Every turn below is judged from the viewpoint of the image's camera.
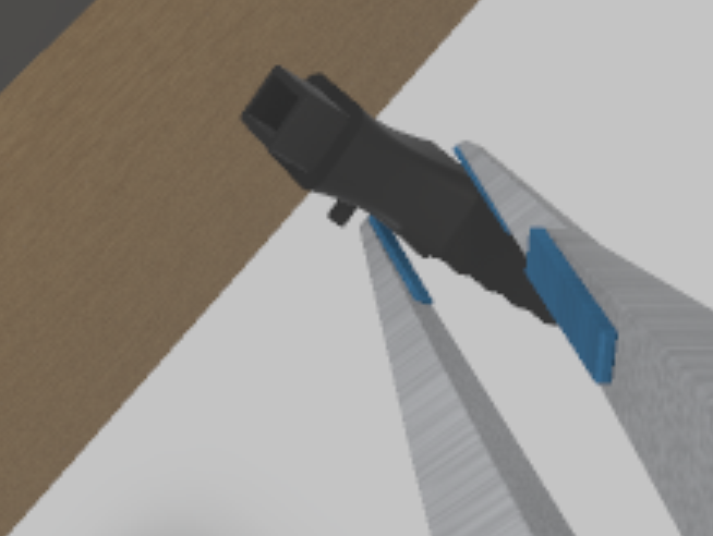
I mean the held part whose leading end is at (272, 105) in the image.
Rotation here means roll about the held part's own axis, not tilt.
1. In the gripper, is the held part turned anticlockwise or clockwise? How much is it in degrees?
anticlockwise, 18°
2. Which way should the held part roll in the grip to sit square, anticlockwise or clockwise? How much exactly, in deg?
clockwise, 18°
